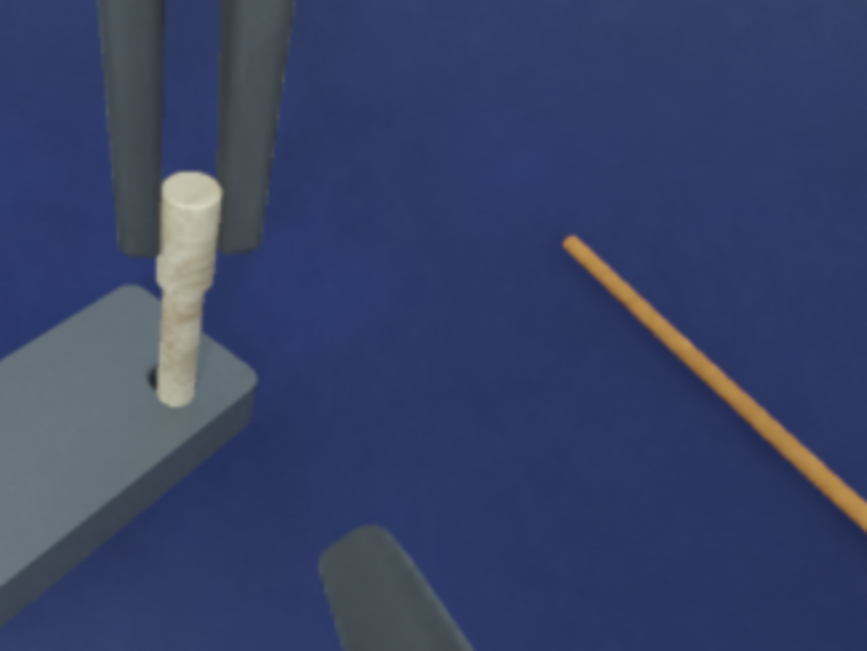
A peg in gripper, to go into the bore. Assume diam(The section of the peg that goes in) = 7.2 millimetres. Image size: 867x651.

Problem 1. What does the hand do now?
Move the peg 1 mm left and 5 mm farther from the camera. Then guide it straight in.
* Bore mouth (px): (172, 376)
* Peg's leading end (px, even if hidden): (175, 394)
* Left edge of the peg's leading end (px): (160, 392)
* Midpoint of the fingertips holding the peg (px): (188, 249)
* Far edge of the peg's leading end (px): (176, 382)
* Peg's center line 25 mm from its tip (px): (182, 303)
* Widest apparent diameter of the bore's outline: 46 px
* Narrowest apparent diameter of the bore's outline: 35 px
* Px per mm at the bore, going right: 4.9
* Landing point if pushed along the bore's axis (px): (175, 394)
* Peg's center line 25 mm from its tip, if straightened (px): (182, 303)
